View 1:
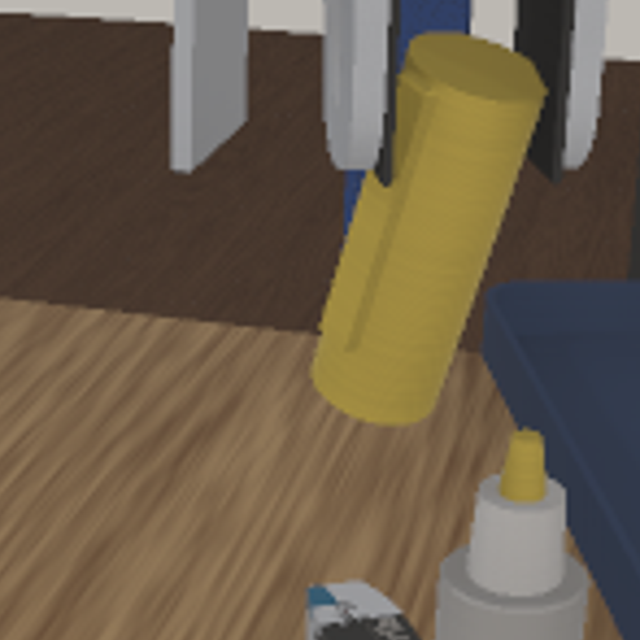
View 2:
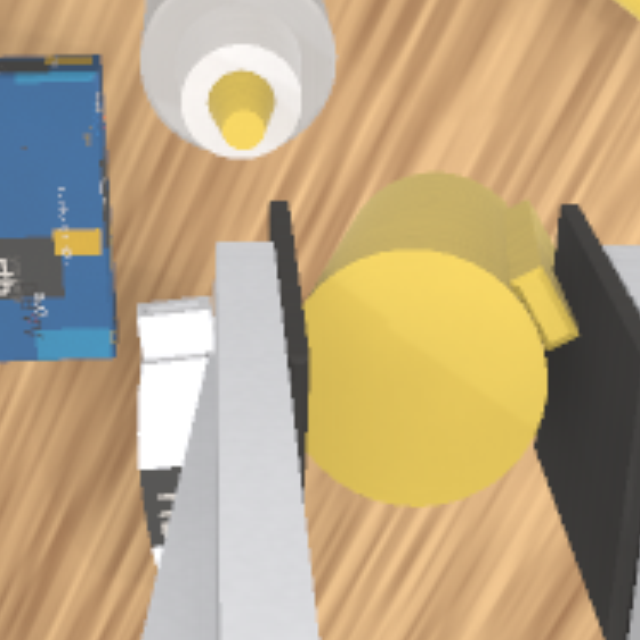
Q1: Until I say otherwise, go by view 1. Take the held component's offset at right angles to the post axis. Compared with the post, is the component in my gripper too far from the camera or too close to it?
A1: It's too far from the camera.

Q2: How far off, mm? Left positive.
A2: 22.0 mm

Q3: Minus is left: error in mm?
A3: -22.0 mm

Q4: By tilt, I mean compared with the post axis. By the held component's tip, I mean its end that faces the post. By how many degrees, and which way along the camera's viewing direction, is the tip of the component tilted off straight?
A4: 12° away from the camera

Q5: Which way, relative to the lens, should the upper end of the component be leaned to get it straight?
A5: Away from the lens

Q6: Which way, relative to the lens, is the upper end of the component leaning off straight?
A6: Toward the lens

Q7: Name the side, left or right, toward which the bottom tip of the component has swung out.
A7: left
